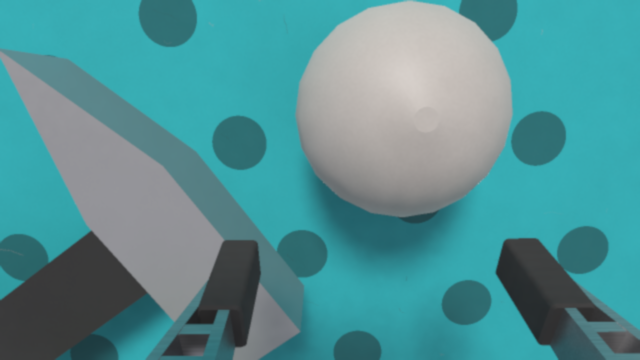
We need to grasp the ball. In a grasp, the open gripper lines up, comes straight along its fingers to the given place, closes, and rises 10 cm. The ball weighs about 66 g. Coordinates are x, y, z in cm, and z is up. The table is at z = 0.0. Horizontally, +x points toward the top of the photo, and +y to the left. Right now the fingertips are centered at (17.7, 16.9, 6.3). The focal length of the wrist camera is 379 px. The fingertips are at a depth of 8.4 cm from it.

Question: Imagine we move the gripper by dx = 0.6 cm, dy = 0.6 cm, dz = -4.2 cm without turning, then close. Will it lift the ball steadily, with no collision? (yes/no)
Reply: no

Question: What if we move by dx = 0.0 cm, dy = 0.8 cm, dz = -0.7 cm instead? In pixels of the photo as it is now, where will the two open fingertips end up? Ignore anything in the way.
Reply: (232, 244) and (451, 243)

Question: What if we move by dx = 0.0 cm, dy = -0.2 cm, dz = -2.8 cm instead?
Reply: (282, 218) and (461, 216)

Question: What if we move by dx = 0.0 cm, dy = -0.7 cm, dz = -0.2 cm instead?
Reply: (290, 253) and (522, 252)

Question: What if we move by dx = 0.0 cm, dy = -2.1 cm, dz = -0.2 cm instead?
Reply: (353, 254) and (586, 253)

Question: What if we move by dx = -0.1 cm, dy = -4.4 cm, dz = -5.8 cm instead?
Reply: (402, 196) and (545, 195)

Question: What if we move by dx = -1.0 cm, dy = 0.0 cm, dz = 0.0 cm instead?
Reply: (261, 297) and (494, 295)
